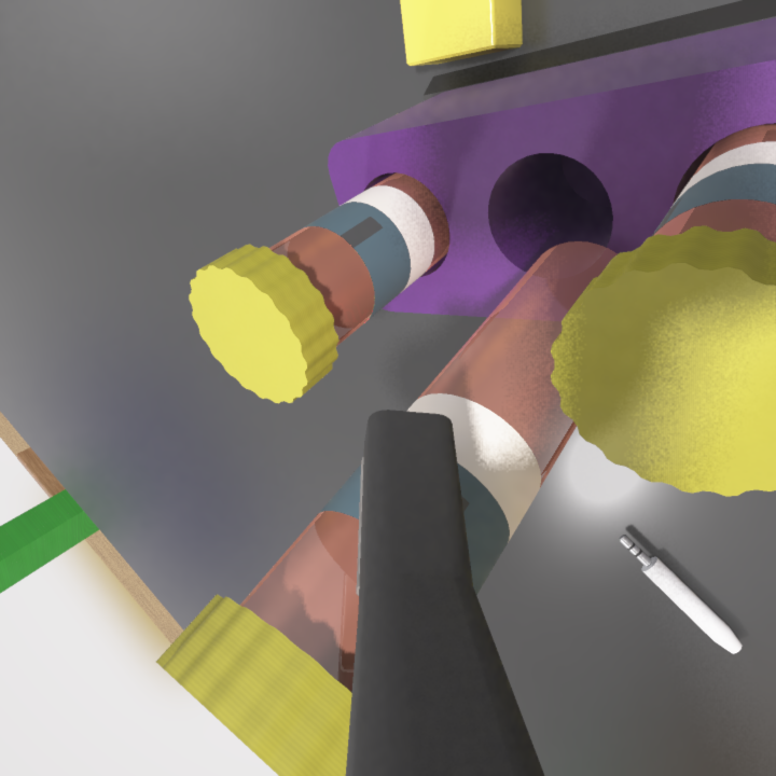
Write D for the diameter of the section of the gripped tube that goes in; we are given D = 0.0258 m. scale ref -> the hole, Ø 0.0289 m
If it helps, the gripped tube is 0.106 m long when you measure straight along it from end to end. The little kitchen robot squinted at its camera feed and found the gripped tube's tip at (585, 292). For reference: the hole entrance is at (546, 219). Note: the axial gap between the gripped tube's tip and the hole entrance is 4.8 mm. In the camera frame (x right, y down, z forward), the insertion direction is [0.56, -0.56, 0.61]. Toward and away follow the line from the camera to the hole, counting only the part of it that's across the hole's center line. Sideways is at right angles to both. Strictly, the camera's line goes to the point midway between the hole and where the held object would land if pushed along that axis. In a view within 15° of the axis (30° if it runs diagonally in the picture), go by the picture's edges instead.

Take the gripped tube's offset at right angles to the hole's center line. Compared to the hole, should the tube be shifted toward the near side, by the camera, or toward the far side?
Toward the near side, 5 mm.
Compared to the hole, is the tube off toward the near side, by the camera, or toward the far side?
Toward the far side, 5 mm.
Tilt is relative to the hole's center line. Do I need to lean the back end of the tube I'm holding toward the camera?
Yes.
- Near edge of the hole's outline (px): (587, 167)
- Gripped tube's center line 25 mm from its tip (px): (537, 358)
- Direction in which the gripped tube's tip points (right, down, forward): [0.57, -0.62, 0.54]
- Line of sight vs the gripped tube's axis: 38°
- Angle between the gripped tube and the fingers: 35°
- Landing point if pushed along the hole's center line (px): (592, 282)
